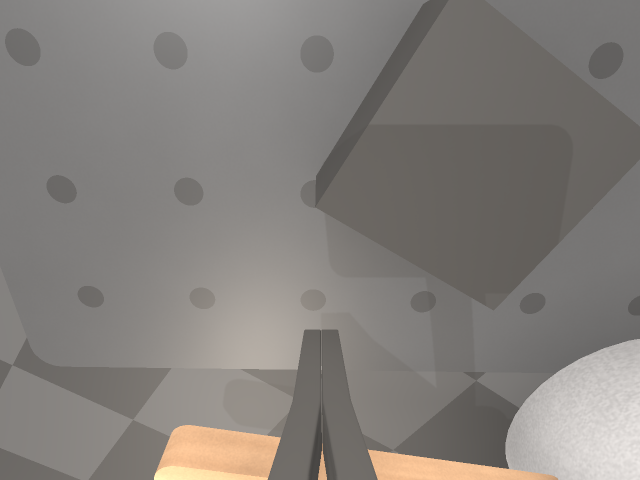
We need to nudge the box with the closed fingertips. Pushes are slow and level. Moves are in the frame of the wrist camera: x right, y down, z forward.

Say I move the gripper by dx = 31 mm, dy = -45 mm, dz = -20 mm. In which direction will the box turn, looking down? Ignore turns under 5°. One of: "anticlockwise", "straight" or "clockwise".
straight

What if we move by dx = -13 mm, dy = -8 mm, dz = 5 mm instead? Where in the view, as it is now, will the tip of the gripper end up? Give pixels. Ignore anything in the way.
[285, 326]
